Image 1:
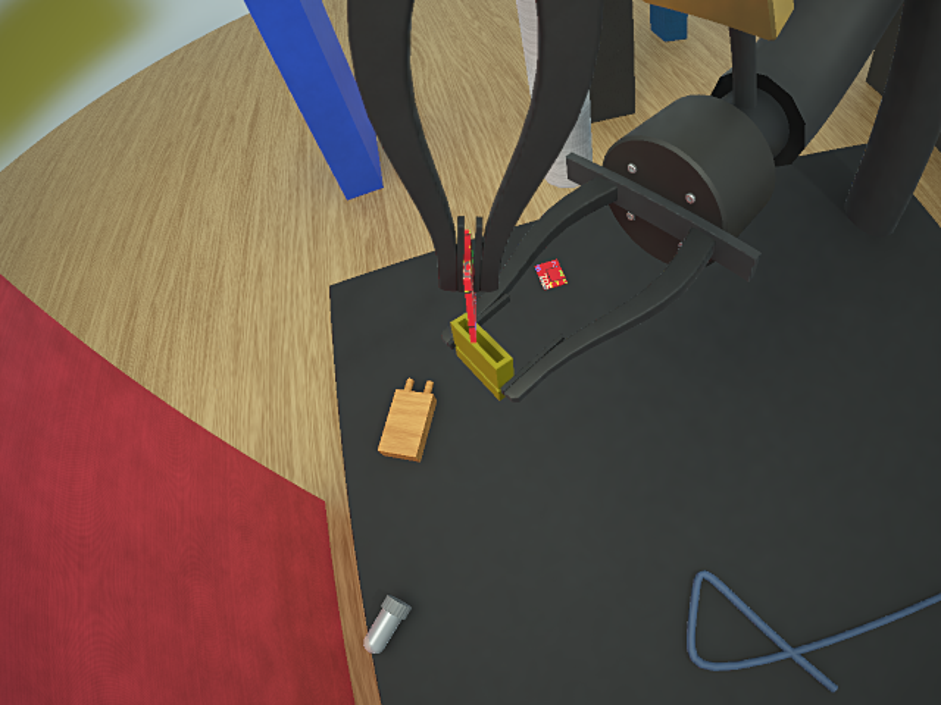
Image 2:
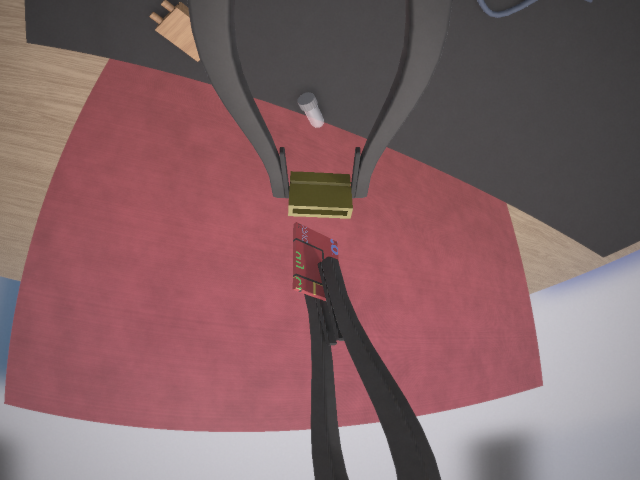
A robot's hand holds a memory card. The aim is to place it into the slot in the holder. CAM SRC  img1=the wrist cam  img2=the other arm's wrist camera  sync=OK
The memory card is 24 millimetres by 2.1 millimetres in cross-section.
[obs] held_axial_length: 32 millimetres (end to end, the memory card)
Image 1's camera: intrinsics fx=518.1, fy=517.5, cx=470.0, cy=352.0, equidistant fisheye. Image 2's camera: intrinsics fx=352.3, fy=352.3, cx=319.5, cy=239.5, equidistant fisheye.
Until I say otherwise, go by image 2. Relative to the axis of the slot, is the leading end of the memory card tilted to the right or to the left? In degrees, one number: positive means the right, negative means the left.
-1.5
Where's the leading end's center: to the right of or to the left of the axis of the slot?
left
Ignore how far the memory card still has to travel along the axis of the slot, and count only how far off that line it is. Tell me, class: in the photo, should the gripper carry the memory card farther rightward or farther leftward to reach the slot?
It should carry it farther rightward.
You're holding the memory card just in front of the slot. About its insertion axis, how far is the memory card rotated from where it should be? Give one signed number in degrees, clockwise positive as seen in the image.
+36.0°
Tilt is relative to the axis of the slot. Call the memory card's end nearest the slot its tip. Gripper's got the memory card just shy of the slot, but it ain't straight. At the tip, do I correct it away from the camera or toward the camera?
Toward
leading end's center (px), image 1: (473,317)
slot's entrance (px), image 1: (480,339)
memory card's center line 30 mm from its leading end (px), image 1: (467,257)
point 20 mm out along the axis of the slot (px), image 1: (475,304)
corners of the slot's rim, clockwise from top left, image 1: (457,322), (465,318), (505,357), (497,363)
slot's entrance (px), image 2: (320,212)
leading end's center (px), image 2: (316,232)
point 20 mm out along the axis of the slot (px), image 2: (320,248)
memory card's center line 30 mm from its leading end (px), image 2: (318,292)
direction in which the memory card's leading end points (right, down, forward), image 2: [-0.04, -0.81, 0.58]
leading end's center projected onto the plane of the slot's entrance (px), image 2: (316,212)
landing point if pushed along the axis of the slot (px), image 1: (476,337)
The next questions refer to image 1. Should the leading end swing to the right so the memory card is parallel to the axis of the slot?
yes
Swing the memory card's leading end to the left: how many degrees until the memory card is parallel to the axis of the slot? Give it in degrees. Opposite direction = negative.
-2.3
